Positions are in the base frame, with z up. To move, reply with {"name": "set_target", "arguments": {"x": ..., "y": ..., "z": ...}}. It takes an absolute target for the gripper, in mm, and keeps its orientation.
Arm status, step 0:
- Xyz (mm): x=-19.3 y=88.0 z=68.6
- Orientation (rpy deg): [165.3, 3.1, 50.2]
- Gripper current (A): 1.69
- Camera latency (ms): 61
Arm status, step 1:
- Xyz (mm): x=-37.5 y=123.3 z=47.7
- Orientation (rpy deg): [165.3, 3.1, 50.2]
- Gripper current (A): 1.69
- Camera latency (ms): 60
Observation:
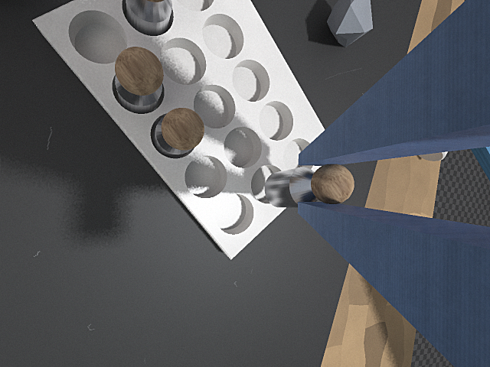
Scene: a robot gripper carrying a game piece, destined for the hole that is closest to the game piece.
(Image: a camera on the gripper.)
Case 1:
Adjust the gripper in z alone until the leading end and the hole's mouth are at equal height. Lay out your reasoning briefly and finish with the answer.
Now at x=-37.5 y=123.3 z=47.7
Move by x=0.0 y=0.0 z=-11.0
x: -37.5 + 0.0 = -37.5
y: 123.3 + 0.0 = 123.3
z: 47.7 - 11.0 = 36.7
Answer: {"name": "set_target", "arguments": {"x": -37.5, "y": 123.3, "z": 36.7}}
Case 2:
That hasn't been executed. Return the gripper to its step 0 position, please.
{"name": "set_target", "arguments": {"x": -19.3, "y": 88.0, "z": 68.6}}
